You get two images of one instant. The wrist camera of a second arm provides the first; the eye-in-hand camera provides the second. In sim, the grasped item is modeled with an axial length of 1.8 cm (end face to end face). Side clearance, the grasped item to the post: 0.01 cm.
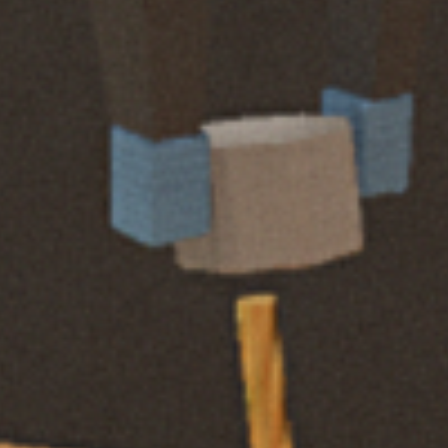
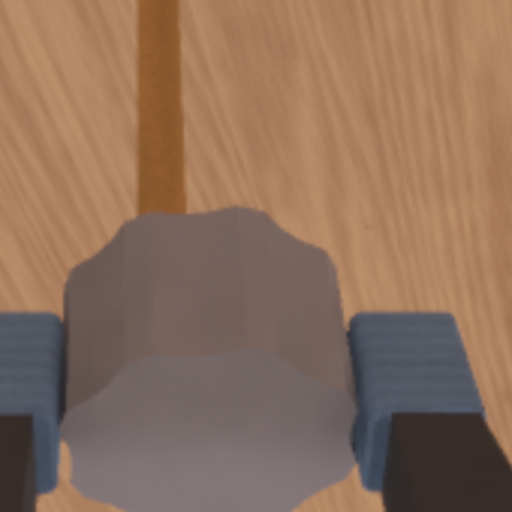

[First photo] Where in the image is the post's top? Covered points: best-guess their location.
x=256, y=300
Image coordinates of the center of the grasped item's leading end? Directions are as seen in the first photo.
x=271, y=251
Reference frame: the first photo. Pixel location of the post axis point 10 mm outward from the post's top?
x=249, y=236
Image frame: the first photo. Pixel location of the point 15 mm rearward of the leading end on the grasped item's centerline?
x=259, y=149
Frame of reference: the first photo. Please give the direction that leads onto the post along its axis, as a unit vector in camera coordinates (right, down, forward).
[0.05, 0.95, 0.31]
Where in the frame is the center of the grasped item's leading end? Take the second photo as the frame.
x=202, y=302
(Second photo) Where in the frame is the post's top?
x=163, y=300
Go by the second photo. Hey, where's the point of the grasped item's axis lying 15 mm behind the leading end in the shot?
x=209, y=422
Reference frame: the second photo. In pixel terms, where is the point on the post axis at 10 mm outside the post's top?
x=164, y=369
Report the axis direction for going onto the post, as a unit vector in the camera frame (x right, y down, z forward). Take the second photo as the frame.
[-0.02, -0.68, 0.73]
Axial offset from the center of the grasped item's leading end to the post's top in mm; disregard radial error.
10 mm
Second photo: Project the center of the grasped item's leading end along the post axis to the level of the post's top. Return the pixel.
x=199, y=235
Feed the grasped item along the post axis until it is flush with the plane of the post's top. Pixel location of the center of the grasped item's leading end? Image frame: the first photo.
x=278, y=314
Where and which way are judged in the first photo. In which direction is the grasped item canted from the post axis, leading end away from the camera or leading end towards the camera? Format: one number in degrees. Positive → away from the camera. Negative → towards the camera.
-0.2
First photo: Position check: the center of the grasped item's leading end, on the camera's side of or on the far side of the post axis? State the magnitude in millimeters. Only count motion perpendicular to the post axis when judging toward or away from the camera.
Camera's side, 10 mm
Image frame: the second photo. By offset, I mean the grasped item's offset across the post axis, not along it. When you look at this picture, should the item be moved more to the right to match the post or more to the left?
left
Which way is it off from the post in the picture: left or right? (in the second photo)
Right
